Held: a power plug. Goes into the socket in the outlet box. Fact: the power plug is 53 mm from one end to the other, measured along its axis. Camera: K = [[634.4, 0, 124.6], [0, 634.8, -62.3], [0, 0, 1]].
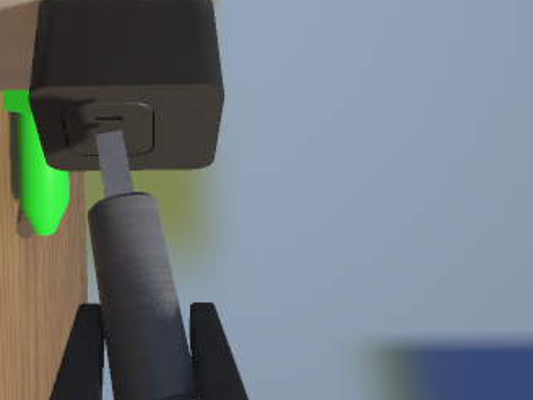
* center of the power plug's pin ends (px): (109, 142)
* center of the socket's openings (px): (109, 131)
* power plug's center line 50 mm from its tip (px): (154, 390)
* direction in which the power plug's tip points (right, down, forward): [-0.19, -0.74, 0.64]
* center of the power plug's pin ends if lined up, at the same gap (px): (108, 164)
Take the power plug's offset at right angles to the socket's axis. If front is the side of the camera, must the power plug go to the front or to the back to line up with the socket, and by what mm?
To the back, 12 mm.
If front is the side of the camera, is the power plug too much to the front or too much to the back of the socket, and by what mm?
Too much to the front, 12 mm.
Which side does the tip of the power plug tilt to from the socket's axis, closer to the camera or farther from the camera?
closer
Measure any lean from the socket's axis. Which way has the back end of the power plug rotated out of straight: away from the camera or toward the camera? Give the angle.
Away from the camera, 2°
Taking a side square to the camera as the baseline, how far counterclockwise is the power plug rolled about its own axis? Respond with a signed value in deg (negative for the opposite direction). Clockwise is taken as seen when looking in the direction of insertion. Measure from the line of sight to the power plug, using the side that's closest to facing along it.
-2
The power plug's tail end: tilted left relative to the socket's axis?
no
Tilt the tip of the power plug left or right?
Right
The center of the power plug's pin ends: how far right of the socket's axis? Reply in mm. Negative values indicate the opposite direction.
0
